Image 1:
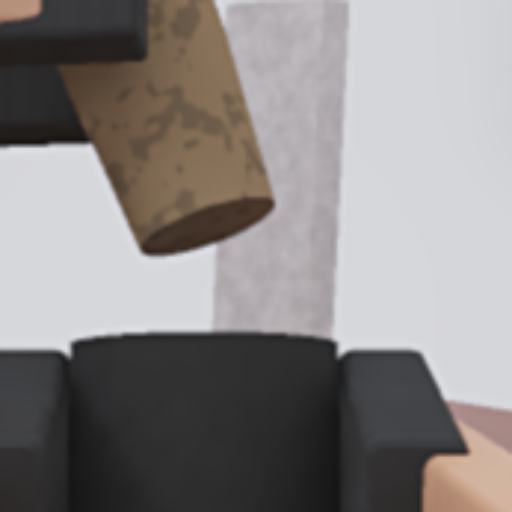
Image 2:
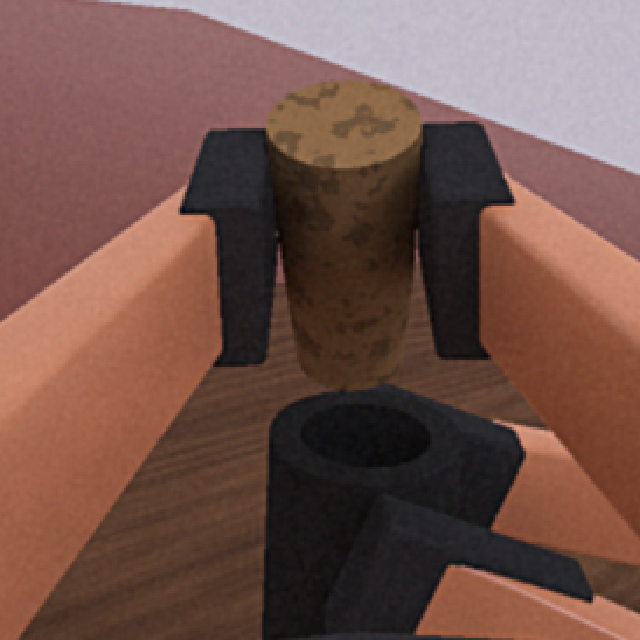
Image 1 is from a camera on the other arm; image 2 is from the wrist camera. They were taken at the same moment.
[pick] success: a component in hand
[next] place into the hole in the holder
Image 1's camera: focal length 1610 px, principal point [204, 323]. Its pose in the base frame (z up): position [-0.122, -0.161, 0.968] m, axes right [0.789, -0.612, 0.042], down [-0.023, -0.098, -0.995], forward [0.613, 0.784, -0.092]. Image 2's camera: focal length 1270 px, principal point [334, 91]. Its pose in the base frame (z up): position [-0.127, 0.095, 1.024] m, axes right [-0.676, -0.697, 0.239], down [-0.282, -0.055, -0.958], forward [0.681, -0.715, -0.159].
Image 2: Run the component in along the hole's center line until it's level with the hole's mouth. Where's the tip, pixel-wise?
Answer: [346, 433]
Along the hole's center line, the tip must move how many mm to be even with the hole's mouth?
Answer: 12.3 mm
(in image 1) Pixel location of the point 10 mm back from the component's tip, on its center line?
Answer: [175, 139]
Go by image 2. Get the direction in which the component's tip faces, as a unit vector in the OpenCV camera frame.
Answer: [0.03, 0.84, 0.54]
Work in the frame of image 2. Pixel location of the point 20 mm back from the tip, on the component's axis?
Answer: [347, 235]
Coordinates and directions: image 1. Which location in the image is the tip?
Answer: [207, 227]
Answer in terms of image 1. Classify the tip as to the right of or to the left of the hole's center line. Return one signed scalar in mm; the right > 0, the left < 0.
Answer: 0.4
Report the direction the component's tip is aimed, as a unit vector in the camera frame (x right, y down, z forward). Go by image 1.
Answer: [0.33, 0.92, -0.21]
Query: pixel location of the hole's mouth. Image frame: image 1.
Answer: [204, 344]
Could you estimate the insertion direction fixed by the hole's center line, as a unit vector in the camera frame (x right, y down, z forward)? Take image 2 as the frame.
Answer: [-0.04, 0.97, 0.23]
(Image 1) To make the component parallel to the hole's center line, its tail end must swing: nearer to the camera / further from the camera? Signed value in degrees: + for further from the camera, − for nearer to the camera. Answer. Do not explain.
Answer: -6.3
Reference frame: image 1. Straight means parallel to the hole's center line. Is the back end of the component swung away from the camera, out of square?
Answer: Yes
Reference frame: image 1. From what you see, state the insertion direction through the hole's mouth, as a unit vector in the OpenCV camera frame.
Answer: [0.00, 0.99, -0.11]
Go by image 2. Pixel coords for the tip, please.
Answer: [351, 350]
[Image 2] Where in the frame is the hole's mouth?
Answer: [365, 434]
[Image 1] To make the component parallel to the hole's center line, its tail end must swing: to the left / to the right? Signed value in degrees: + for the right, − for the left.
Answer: 19.3
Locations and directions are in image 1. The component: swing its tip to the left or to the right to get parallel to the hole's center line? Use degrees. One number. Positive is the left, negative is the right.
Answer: 19.3
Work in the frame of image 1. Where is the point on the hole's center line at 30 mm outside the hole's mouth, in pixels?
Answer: [204, 51]
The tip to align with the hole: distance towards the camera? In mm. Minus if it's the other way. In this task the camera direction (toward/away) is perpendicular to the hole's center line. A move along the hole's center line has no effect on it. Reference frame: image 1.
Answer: 2.6
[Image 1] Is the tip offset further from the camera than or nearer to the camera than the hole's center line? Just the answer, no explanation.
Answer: Further
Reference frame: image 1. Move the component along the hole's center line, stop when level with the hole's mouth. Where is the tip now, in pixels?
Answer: [207, 347]
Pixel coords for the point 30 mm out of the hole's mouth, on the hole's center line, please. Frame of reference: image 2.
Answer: [377, 227]
